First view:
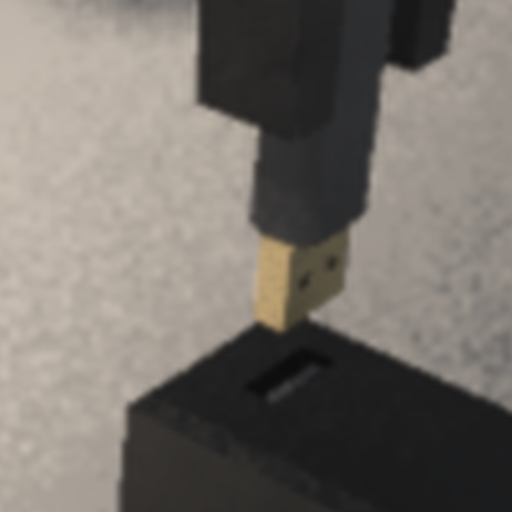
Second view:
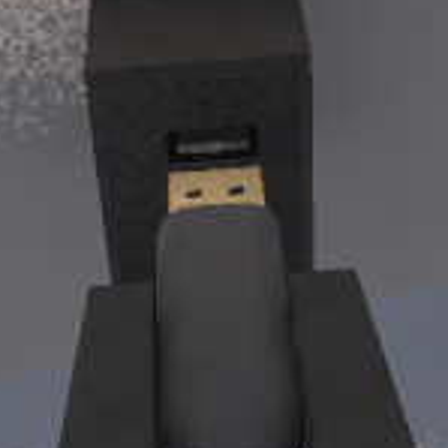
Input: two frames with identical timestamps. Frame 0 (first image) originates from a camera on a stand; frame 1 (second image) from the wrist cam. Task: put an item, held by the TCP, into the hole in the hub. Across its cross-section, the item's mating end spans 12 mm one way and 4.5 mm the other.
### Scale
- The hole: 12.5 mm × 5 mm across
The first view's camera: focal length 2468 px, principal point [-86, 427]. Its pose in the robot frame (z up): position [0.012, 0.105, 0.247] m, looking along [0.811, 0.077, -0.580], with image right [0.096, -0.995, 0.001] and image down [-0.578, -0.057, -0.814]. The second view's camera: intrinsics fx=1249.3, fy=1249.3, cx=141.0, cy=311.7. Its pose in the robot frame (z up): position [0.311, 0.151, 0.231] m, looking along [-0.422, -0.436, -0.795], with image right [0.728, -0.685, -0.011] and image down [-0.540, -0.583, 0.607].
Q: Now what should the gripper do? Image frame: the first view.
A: It's lined up and straight, so slide it straight in.

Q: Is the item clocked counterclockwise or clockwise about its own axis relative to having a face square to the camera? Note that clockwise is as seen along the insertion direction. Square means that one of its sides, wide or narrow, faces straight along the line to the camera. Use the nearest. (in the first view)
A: clockwise
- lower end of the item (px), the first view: [298, 306]
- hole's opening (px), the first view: [288, 374]
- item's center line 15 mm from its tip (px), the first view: [310, 195]
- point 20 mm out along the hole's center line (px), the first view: [304, 231]
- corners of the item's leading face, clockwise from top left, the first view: [251, 319], [312, 279], [344, 293], [283, 333]
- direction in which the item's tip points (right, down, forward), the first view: [0.00, 0.81, 0.58]
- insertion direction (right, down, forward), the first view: [0.00, 0.81, 0.58]
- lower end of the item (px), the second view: [215, 183]
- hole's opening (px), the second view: [212, 144]
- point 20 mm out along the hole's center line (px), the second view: [217, 225]
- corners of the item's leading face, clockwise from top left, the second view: [167, 172], [260, 165], [261, 195], [170, 201]
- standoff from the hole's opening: 9.9 mm
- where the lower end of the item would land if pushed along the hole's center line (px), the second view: [212, 146]
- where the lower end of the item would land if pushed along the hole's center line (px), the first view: [290, 375]
